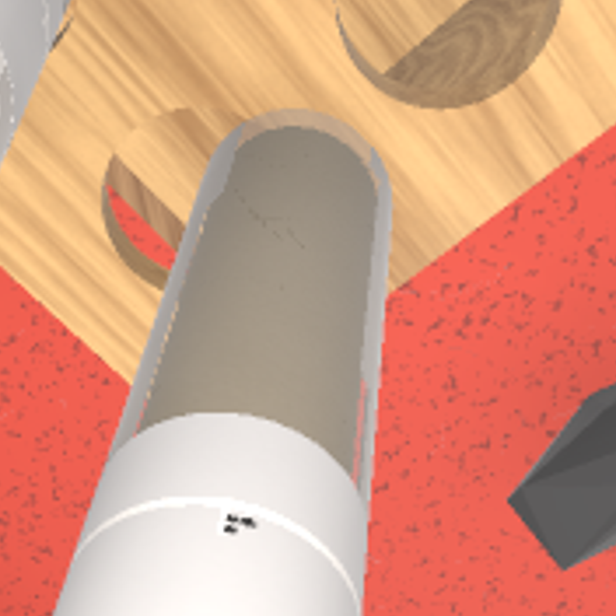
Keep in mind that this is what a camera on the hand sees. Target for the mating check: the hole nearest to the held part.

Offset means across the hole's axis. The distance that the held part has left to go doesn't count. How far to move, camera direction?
3.3 mm away from the camera.
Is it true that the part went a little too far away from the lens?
No
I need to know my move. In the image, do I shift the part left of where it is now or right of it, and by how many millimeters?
Left of it, 11.8 mm
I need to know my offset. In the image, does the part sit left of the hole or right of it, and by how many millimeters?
Right of it, 11.8 mm
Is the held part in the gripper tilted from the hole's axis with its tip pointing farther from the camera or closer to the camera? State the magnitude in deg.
Closer, 1°
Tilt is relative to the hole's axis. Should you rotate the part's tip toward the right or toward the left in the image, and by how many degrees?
Toward the left, 5°
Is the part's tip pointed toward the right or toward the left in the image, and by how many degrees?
Toward the right, 5°
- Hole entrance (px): [202, 209]
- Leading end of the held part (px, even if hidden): [296, 202]
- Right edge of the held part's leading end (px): [382, 212]
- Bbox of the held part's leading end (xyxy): [211, 115, 383, 281]
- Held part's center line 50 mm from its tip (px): [250, 429]
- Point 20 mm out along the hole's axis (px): [192, 285]
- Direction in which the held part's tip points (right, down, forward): [0.11, -0.68, 0.72]
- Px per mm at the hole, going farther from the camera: 7.5
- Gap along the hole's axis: 2.9 mm
